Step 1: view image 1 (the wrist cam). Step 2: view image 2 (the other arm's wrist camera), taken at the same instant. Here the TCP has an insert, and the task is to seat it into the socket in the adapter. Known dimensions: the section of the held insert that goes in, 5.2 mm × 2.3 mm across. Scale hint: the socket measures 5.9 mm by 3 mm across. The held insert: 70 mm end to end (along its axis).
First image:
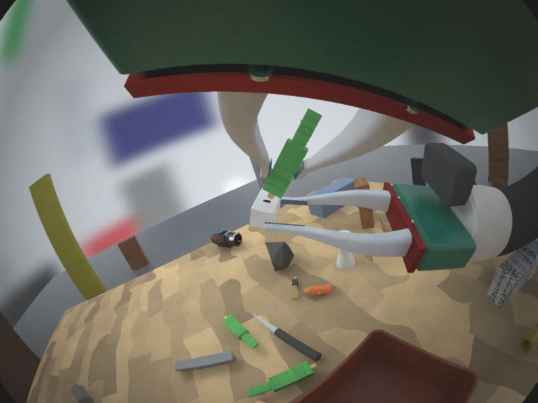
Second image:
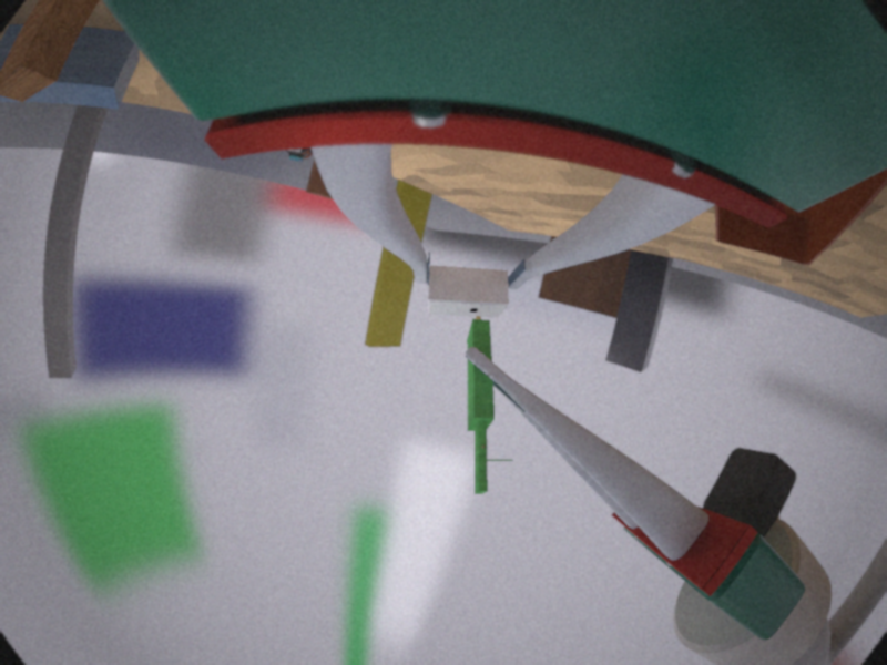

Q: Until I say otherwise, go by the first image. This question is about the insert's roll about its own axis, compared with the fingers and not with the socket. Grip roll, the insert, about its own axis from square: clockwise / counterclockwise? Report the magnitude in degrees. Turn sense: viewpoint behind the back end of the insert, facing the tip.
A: Can't tell exactly from this view: somewhere between 39.0° clockwise and 4.0° clockwise. A closer look or another angle would help.
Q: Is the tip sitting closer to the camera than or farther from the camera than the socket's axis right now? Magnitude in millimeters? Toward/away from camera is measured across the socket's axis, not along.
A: closer, 1.7 mm
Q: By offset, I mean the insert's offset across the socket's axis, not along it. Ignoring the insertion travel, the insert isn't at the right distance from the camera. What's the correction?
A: Move it farther from the camera.
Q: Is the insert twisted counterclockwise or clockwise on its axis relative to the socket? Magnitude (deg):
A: Unclear from this view: probably between 30.0° clockwise and 5.0° counterclockwise. I'd look again from closer, or from another side.
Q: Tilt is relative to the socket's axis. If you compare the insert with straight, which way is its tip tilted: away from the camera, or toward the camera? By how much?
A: Away from the camera, 2.4 degrees
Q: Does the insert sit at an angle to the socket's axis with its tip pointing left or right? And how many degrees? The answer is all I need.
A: left, 18.4°
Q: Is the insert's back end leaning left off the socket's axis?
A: no
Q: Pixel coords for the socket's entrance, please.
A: [266, 201]
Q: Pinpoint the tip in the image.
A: [269, 197]
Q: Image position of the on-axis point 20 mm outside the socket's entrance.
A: [269, 177]
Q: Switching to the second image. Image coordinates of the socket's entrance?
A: [473, 310]
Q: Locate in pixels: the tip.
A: [477, 319]
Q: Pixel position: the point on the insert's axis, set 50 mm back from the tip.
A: [480, 436]
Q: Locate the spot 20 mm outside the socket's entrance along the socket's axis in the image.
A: [473, 356]
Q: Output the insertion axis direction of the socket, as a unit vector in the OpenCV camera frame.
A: [0.04, -0.96, 0.26]
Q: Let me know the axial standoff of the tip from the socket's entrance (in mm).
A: 4.5 mm
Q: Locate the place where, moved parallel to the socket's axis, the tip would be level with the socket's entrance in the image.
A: [477, 308]
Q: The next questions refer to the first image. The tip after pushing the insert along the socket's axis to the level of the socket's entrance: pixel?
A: [269, 202]
